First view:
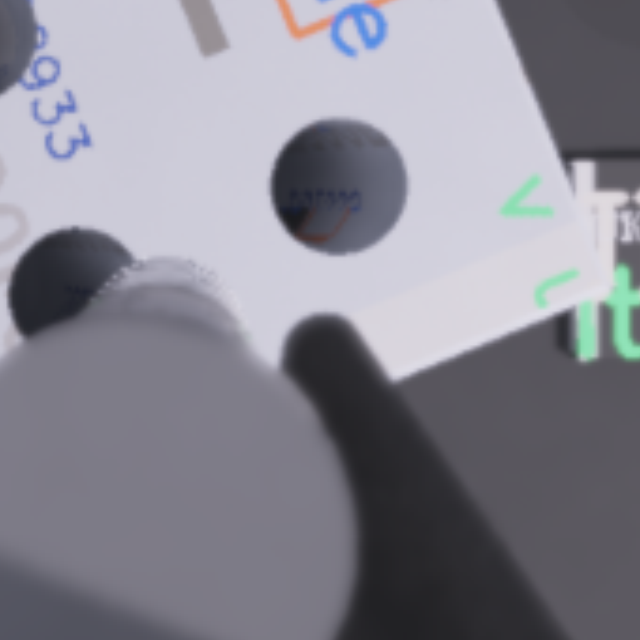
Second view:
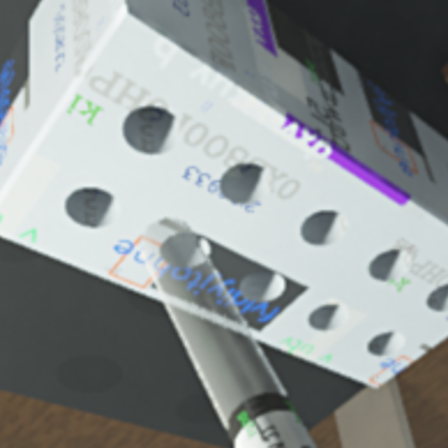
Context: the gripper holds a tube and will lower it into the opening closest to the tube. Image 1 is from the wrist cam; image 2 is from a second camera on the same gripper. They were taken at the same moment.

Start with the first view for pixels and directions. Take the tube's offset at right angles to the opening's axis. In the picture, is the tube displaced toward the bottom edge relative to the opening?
Yes

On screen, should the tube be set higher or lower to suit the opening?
higher

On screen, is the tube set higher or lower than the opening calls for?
lower

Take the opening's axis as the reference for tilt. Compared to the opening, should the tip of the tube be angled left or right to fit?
Left.

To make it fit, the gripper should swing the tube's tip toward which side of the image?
Left

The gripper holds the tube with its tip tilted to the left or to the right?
The tip is tilted to the right.

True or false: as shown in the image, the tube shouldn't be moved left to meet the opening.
True

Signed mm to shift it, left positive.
-1.1 mm
